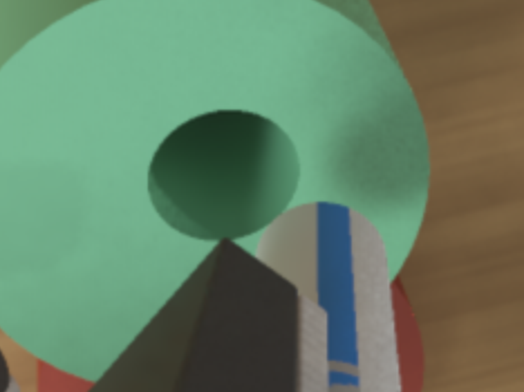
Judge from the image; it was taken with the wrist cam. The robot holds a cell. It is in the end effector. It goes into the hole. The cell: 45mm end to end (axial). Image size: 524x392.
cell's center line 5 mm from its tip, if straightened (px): [332, 298]
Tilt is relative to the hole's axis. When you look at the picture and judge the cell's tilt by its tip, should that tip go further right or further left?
The tip should go further left.
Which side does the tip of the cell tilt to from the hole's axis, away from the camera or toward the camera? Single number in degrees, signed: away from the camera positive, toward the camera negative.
8
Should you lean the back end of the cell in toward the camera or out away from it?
away
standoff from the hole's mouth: 10 mm
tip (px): [321, 258]
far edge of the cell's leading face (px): [333, 313]
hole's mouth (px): [224, 176]
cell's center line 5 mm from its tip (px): [321, 292]
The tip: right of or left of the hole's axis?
right
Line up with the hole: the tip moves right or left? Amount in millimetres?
6 mm left
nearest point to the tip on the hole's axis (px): [238, 245]
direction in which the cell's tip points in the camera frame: [0.00, -0.26, 0.97]
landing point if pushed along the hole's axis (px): [300, 190]
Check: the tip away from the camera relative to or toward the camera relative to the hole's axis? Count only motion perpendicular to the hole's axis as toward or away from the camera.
away
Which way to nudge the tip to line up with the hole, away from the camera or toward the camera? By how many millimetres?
3 mm toward
